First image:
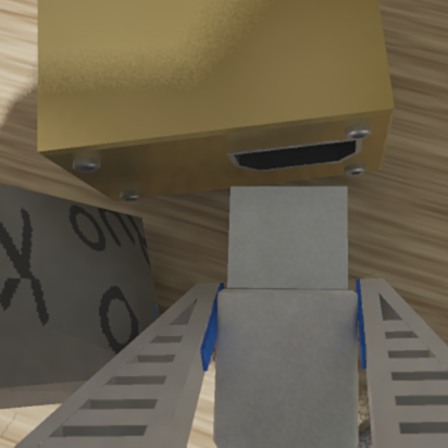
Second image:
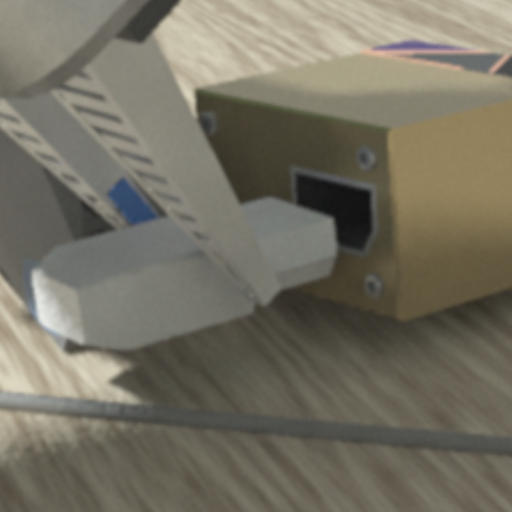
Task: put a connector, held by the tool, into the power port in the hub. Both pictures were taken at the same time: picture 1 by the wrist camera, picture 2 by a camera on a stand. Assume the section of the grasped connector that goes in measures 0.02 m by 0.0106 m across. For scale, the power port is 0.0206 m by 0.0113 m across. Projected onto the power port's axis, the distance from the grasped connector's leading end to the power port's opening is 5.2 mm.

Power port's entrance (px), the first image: (297, 156)
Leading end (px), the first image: (290, 191)
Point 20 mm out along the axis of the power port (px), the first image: (309, 270)
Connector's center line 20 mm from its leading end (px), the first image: (289, 305)
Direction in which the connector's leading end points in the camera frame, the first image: [0.01, -0.98, 0.19]
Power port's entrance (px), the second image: (334, 212)
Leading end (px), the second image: (305, 236)
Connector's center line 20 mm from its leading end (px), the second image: (204, 265)
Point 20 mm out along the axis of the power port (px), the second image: (241, 237)
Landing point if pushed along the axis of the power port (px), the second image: (328, 230)
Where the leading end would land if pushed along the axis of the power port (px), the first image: (288, 163)
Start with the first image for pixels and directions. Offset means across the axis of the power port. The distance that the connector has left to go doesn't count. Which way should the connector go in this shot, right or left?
It should go right.
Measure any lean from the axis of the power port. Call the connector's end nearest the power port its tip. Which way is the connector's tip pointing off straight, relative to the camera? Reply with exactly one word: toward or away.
toward
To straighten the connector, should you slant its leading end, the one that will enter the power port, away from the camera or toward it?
away
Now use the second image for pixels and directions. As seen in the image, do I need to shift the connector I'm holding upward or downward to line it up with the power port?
upward
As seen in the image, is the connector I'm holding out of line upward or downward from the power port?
downward
